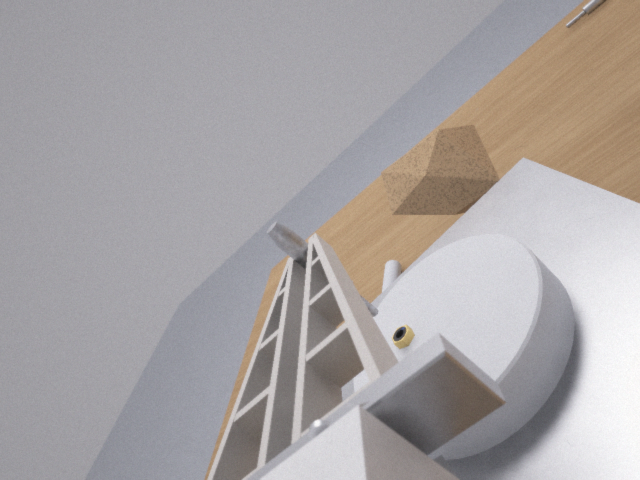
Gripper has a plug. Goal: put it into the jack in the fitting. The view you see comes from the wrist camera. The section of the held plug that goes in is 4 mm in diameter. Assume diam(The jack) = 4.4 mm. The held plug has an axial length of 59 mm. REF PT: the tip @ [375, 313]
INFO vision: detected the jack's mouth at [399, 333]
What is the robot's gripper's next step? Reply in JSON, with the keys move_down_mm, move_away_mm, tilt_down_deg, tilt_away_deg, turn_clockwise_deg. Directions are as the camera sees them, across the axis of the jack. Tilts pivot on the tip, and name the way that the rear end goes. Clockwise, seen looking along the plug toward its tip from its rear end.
{"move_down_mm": 0.0, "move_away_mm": 0.0, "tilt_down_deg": 0, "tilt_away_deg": 0, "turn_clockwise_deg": 0}
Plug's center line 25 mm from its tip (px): [333, 278]
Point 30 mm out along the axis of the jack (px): [351, 293]
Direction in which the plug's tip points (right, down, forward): [0.72, 0.62, 0.30]
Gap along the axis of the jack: 15.1 mm
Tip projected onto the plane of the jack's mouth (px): [399, 333]
